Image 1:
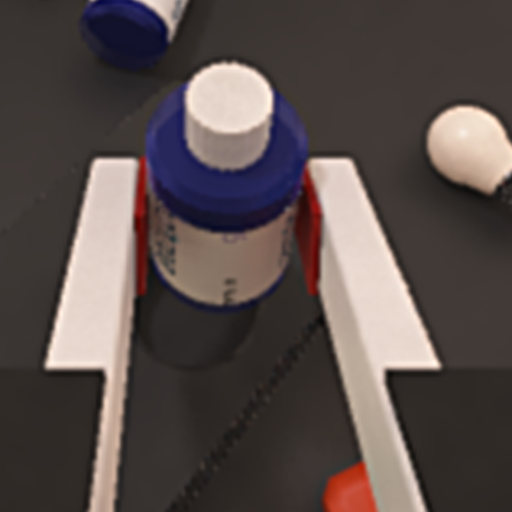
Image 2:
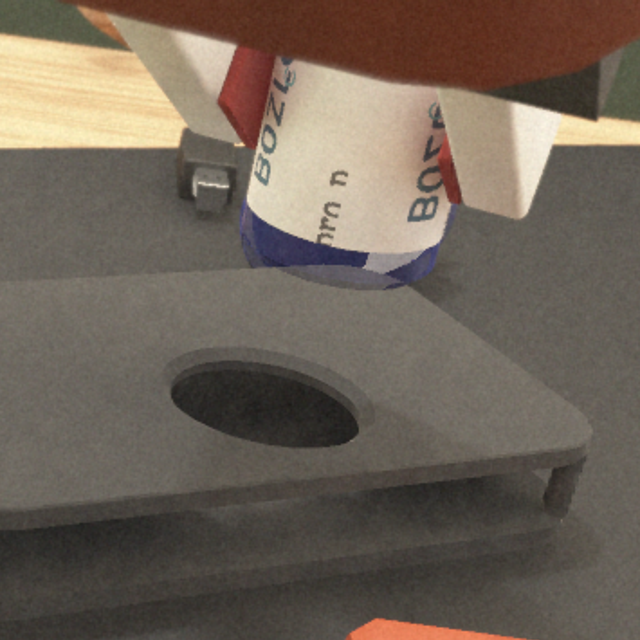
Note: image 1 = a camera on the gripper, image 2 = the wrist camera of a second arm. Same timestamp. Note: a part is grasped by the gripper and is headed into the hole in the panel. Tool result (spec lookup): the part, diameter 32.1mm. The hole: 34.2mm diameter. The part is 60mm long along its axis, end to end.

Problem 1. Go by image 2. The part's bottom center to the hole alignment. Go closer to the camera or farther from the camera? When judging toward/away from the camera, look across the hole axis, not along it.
Farther
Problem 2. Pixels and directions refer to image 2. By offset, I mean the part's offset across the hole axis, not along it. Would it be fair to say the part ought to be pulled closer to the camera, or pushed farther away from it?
pushed
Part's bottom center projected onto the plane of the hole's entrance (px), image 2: [297, 408]
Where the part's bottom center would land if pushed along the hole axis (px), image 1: [216, 302]
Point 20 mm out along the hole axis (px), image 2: [291, 290]
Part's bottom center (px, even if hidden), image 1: [219, 250]
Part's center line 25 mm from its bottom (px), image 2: [369, 108]
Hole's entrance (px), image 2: [267, 394]
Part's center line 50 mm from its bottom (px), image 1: [227, 129]
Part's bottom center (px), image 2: [334, 255]
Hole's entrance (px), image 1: [192, 296]
